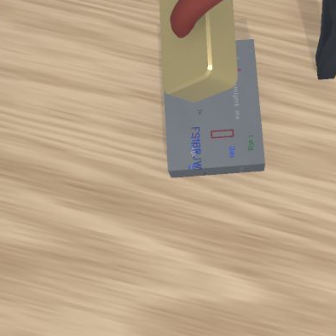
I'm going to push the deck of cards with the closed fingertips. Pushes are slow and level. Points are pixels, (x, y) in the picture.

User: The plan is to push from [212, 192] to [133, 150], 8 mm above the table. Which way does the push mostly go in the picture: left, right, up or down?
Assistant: left

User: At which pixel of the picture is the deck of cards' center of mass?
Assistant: [212, 108]

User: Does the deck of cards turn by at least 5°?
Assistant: Yes.
